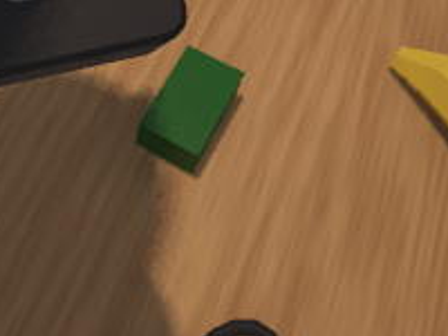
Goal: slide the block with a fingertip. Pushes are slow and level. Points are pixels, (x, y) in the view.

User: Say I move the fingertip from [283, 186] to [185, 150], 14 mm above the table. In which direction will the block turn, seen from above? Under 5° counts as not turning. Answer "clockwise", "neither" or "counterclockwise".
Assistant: clockwise
